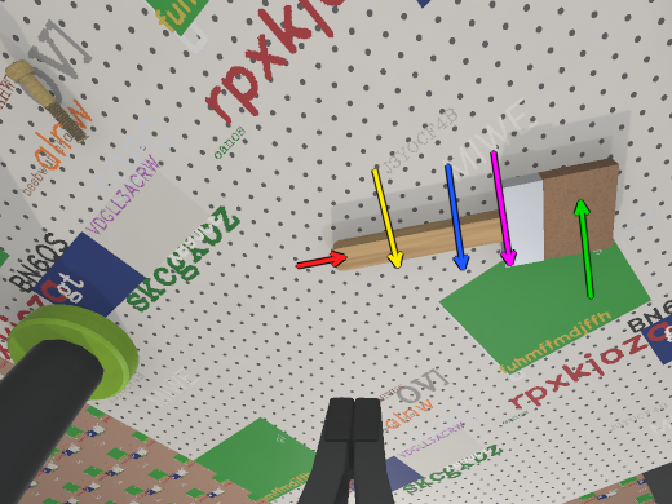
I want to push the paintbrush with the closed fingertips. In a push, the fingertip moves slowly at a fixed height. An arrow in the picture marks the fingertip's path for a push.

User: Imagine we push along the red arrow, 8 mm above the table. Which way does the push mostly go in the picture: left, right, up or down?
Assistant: right

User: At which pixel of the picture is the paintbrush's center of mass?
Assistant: [502, 225]

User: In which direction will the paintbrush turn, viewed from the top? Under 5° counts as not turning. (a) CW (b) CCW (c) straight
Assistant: c
